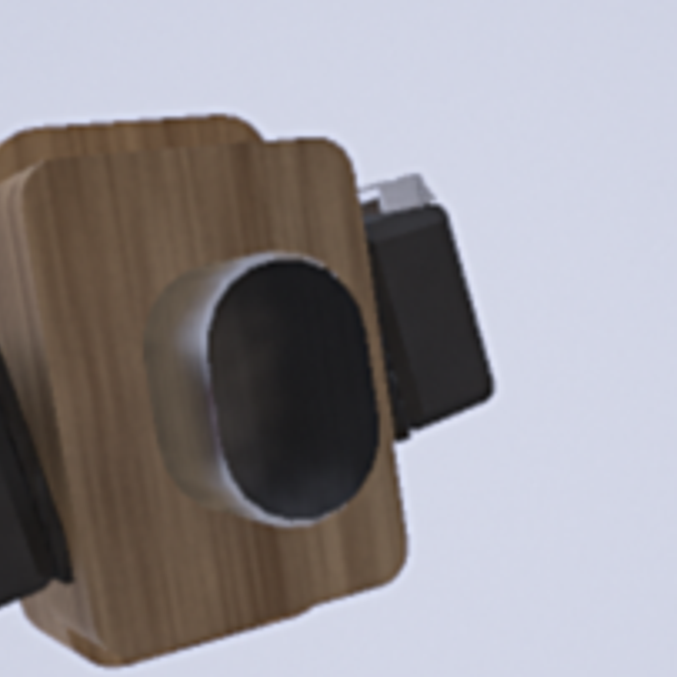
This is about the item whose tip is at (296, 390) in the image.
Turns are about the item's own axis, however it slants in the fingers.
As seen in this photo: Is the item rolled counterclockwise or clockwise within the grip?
Clockwise
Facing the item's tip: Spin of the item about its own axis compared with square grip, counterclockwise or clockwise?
Clockwise
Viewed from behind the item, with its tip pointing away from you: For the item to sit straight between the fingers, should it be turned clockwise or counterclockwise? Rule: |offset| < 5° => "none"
Clockwise
